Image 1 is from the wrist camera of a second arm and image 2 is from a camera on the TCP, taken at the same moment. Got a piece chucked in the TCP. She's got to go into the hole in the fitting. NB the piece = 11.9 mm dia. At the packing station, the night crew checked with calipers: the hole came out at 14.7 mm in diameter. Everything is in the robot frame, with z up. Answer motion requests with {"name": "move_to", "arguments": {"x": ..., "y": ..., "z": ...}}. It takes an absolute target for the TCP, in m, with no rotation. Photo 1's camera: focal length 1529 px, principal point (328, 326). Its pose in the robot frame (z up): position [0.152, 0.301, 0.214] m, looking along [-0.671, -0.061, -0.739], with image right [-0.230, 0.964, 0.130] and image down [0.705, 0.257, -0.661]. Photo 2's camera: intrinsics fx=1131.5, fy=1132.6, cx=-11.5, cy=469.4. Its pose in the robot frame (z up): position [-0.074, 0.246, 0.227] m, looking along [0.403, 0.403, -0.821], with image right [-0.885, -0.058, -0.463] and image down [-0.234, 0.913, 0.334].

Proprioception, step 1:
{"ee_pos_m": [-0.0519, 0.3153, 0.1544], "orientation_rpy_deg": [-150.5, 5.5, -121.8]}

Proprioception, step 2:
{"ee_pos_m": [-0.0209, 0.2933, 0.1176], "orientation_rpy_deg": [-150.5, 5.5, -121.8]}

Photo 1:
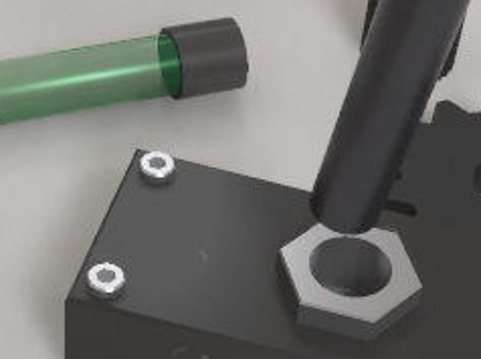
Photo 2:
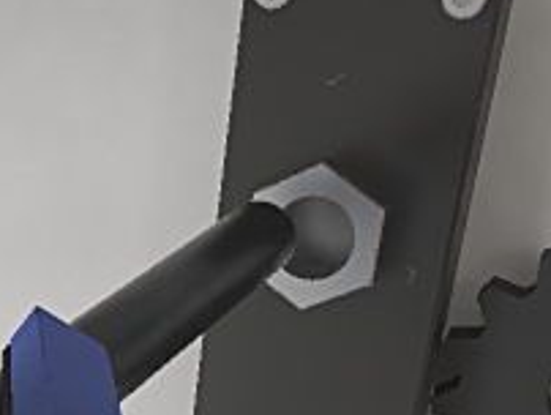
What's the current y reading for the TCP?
0.2933 m
